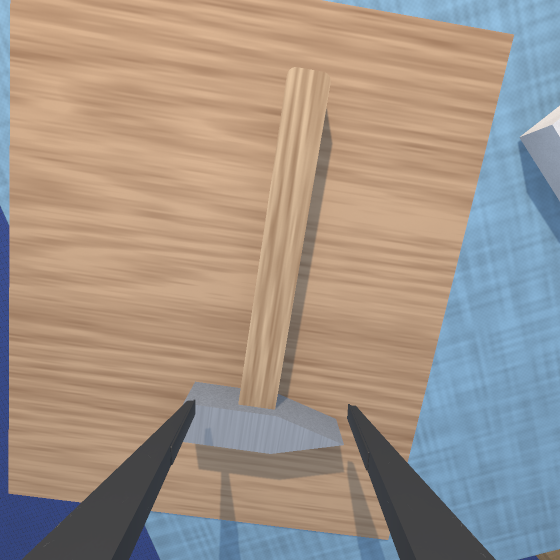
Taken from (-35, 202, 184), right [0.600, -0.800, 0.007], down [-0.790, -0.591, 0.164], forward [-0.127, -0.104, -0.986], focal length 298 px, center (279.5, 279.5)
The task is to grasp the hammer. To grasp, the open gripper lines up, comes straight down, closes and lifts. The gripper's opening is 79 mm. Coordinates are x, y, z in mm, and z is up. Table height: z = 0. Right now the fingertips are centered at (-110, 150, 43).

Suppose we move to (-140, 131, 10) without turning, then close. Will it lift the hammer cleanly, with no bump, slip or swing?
No.

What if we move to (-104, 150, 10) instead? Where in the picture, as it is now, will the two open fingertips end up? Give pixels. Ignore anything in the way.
(215, 368) and (341, 372)

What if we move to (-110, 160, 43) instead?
(179, 396) and (332, 400)

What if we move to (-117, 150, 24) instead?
(197, 396) and (332, 400)
